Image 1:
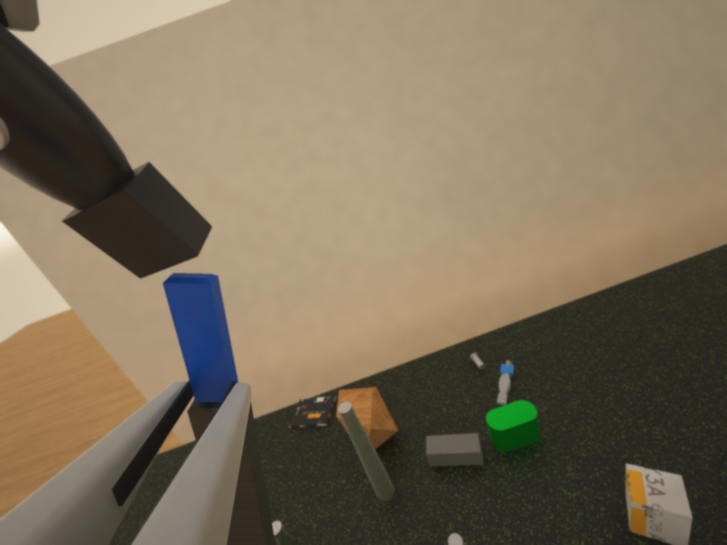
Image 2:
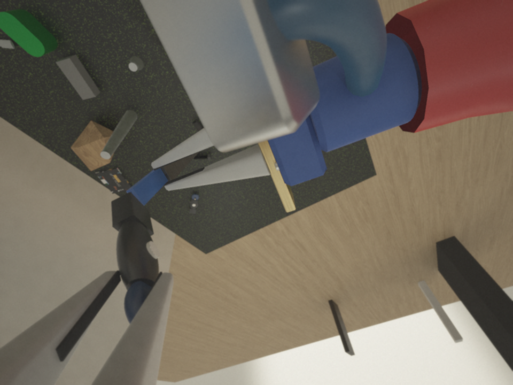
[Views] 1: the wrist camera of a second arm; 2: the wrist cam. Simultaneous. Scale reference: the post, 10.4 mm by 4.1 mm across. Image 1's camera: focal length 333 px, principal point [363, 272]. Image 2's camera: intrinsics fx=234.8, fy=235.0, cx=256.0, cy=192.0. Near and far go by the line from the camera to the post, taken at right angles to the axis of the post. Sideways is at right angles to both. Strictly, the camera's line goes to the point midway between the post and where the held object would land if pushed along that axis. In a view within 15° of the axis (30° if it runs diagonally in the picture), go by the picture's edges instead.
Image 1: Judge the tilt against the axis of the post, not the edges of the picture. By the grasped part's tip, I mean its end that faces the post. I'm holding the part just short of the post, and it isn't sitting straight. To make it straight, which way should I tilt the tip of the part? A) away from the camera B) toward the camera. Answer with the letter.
B
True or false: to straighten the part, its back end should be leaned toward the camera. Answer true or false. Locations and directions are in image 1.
false
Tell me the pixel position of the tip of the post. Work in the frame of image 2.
[134, 199]
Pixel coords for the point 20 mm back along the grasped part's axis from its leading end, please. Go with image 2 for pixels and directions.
[135, 235]
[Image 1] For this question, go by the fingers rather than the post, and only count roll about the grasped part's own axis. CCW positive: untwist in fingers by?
-19°
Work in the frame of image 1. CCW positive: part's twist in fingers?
+19°
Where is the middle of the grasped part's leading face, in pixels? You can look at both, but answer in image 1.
[177, 252]
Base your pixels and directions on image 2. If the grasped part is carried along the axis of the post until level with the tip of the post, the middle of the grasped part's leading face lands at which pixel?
[136, 201]
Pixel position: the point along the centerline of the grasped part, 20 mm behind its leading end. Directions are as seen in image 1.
[88, 175]
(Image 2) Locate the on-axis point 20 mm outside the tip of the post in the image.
[112, 219]
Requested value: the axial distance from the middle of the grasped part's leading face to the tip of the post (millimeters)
5.4
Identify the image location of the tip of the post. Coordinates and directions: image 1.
[190, 275]
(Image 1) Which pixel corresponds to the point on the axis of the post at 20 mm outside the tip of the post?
[168, 183]
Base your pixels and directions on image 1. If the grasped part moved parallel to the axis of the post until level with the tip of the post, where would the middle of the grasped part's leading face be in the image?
[182, 275]
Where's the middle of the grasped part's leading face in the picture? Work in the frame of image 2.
[131, 206]
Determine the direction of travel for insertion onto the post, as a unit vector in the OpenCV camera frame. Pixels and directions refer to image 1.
[-0.03, 0.89, 0.45]
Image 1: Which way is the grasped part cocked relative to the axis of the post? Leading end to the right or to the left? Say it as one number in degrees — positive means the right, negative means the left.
32
